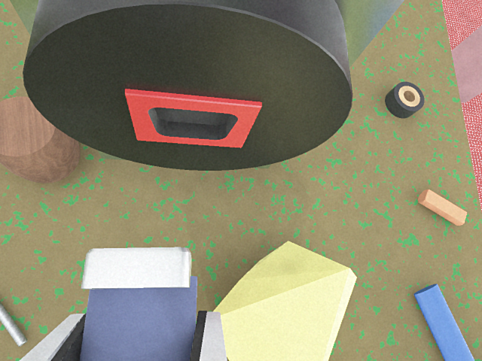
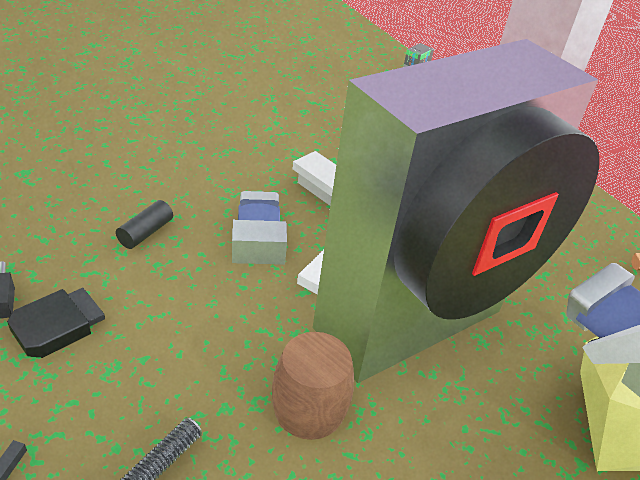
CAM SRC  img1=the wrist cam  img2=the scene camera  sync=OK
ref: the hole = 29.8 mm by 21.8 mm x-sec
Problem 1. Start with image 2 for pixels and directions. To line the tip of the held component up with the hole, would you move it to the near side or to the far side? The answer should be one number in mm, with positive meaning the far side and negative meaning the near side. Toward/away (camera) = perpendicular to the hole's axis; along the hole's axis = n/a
+15.8
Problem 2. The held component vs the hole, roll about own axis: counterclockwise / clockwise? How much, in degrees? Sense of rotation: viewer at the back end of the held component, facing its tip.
counterclockwise, 12°
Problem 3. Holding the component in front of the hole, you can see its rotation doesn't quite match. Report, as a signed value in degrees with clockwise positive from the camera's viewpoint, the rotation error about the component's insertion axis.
-12 degrees
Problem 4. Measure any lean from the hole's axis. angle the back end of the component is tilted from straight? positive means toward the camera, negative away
+2°
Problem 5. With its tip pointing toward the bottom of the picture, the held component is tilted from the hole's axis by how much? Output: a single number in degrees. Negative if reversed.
+2
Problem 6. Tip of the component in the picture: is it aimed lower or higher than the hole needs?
lower
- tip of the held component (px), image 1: (146, 252)
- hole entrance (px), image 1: (193, 125)
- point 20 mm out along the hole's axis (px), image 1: (190, 179)
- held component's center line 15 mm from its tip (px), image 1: (141, 311)
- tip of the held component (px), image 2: (587, 290)
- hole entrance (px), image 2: (516, 235)
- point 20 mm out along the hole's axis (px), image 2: (549, 262)
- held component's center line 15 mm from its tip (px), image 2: (619, 313)
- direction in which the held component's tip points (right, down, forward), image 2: [-0.55, -0.56, 0.62]
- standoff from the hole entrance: 45.2 mm
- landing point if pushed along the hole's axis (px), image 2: (506, 224)
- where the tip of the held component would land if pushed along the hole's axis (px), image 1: (158, 106)
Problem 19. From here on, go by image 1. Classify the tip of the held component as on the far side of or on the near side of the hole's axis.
near side
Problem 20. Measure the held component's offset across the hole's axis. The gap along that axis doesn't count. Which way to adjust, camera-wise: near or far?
Far.
